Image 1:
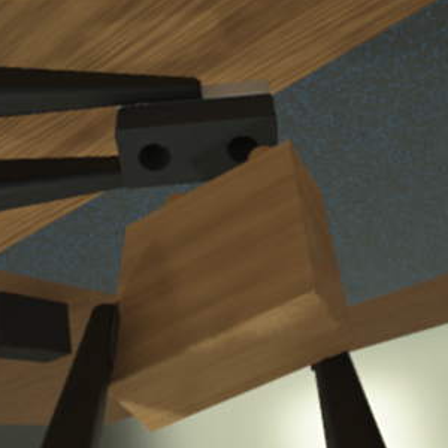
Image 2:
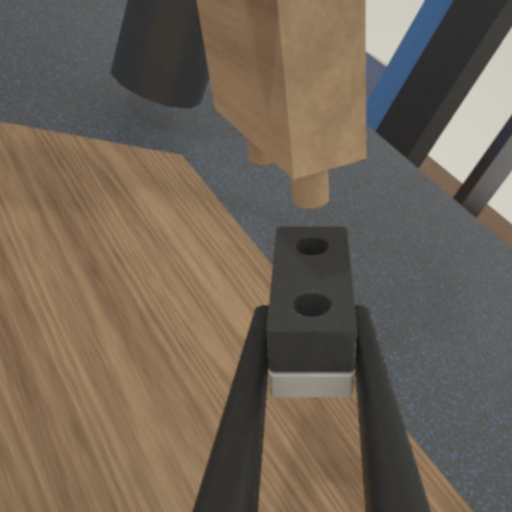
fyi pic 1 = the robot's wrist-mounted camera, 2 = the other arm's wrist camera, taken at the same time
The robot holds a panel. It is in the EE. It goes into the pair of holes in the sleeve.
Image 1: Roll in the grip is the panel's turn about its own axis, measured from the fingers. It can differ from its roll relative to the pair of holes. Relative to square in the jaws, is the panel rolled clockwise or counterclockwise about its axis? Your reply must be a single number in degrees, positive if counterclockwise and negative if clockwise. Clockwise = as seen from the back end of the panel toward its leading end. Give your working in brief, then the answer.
Across its leading end, its midline runs from (167, 210) to (277, 151)
Square in the fingers, that would run from (156, 182) to (285, 181)
So it's rolled about 32° counterclockwise
Final answer: 32

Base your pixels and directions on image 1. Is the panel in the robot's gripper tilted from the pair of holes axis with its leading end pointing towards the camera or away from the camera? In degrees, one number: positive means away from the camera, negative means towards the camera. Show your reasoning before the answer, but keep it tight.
If it were straight, the panel would be seen about 36° from end-on
It's seen about 32° from end-on
Its back end leans 36 - 32 = 4° towards the camera, so its leading end points away from the camera
Final answer: 4

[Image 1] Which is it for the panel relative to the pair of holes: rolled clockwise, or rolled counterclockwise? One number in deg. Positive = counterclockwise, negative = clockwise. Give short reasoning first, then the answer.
Across its leading end, its midline runs from (167, 210) to (277, 151)
Matched to the pair of holes, that would run from (156, 187) to (285, 176)
So it's rolled about 27° counterclockwise
Final answer: 27

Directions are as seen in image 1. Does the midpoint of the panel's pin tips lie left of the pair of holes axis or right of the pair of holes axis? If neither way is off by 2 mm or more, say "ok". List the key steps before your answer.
Leading end at (220, 182), pair of holes at (198, 153)
Gap along the axis ≈ 24.8 mm
Pushed straight in, it lands at (217, 134)
Its miss has a component of 19.7 px right
Scale that way ≈ 3.29 px/mm
Offset = 19.7 / 3.29 = 6.0 mm
Final answer: right

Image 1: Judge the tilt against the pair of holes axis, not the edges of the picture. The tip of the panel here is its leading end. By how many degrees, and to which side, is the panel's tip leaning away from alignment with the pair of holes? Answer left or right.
2 degrees, right

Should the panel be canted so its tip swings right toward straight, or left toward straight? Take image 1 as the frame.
Left

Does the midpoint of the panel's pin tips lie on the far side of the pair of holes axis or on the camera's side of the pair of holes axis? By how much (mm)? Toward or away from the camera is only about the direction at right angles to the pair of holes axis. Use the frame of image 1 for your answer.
camera's side, 6.6 mm

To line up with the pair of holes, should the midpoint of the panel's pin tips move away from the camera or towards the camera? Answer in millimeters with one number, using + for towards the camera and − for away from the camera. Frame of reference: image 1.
-6.6
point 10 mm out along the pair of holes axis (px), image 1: (199, 172)
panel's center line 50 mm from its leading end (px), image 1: (224, 302)
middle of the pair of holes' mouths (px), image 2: (311, 272)
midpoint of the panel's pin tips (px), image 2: (287, 179)
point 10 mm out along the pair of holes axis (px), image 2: (311, 241)
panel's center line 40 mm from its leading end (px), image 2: (270, 10)
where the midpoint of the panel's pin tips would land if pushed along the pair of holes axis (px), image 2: (289, 259)

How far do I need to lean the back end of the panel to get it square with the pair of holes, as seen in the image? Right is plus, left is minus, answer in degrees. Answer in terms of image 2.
4°
